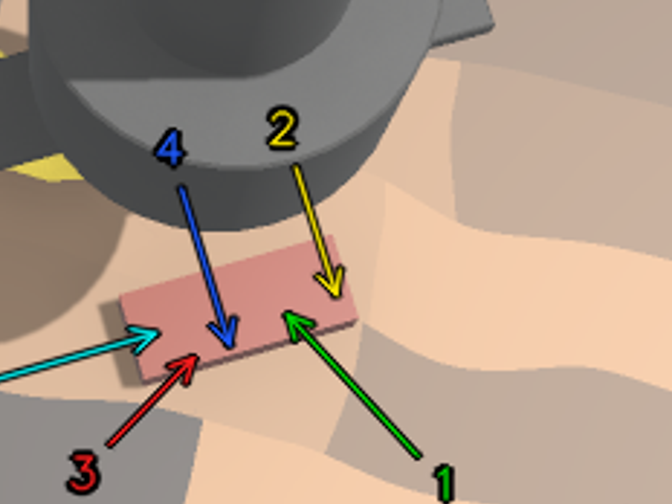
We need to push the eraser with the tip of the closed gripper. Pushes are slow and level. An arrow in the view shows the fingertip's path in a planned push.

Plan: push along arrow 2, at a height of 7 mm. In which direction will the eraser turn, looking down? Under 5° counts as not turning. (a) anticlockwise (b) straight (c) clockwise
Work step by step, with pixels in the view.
The push goes from [295, 167] to [336, 294].
In the view, it goes mostly down.
The center of mass is at [236, 311].
The push's line passes right of the center of mass.
Pushing down, right of the center of mass, turns it clockwise.
Answer: c
